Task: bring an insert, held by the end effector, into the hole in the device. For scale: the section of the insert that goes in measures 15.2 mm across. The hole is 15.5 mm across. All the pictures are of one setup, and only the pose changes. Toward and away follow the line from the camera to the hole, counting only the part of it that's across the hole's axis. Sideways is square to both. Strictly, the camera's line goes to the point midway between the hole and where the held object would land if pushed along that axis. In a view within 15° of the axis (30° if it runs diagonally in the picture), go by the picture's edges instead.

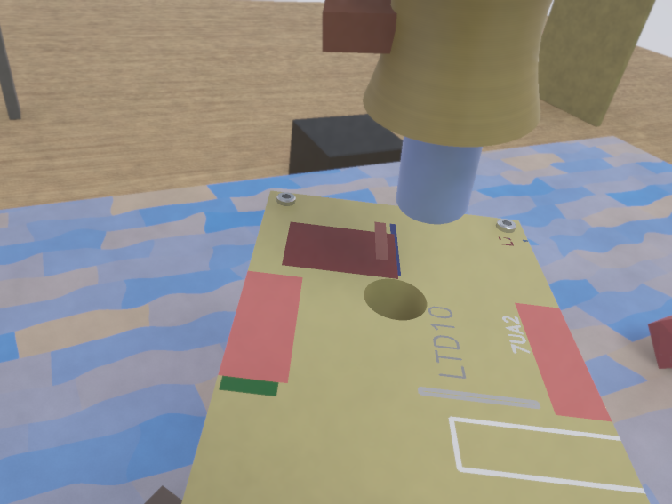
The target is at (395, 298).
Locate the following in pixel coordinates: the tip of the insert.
(431, 203)
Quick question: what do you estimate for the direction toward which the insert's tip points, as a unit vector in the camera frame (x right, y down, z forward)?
[0.00, 0.74, 0.67]

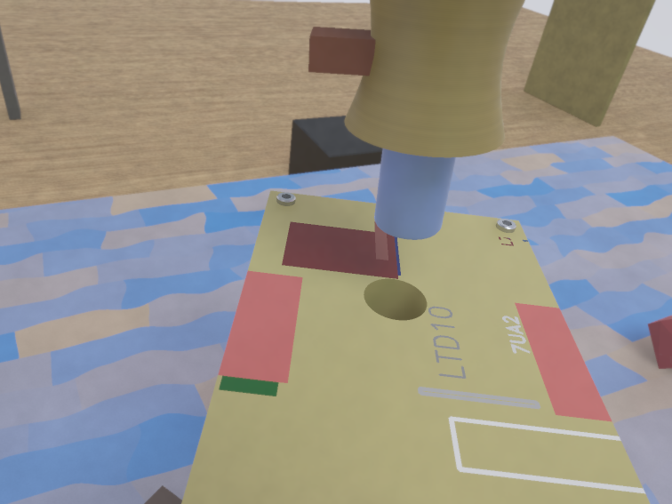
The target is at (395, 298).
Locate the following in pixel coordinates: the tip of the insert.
(407, 223)
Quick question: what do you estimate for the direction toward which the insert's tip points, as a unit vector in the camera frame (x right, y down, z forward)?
[-0.04, 0.82, 0.57]

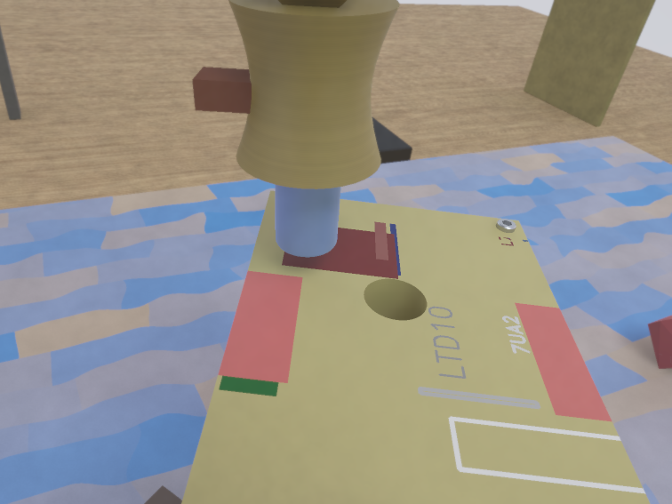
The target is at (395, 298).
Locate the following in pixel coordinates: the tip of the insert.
(306, 240)
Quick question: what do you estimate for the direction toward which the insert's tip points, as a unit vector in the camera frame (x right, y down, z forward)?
[-0.04, 0.81, 0.59]

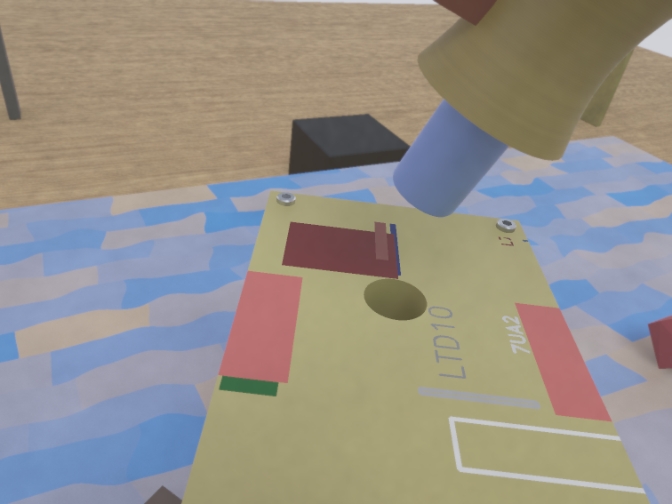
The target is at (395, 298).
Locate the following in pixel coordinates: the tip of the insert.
(422, 192)
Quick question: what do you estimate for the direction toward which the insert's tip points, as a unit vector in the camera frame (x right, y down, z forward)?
[-0.44, 0.64, 0.63]

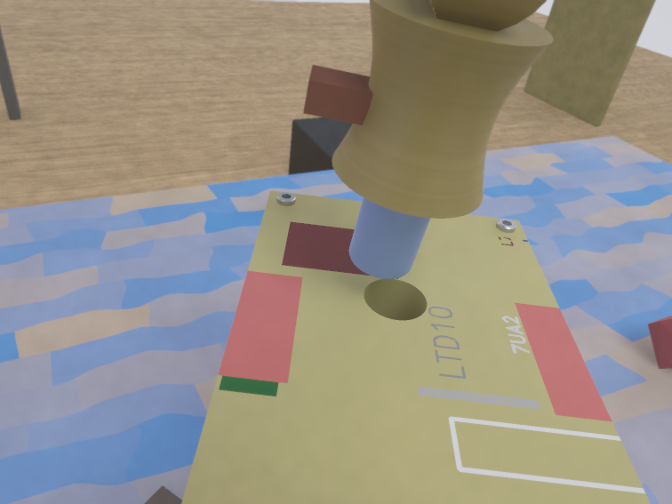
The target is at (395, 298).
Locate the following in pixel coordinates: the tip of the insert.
(380, 259)
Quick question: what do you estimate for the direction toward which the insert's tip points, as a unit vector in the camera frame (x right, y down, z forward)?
[-0.18, 0.77, 0.61]

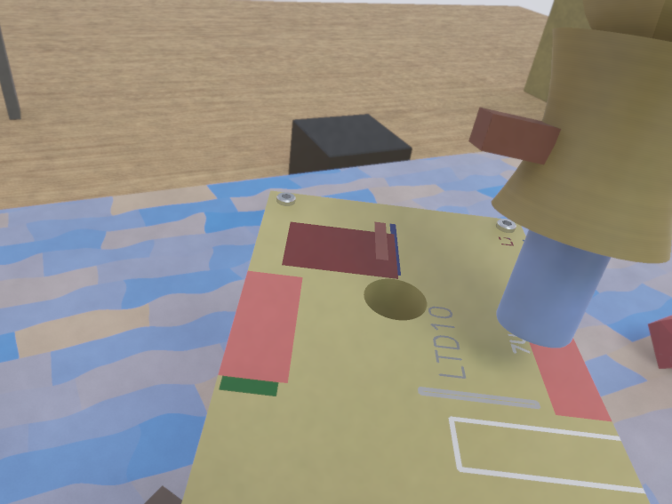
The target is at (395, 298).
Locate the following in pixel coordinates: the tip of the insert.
(531, 327)
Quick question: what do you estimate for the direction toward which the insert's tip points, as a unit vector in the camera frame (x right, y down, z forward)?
[-0.20, 0.89, 0.40]
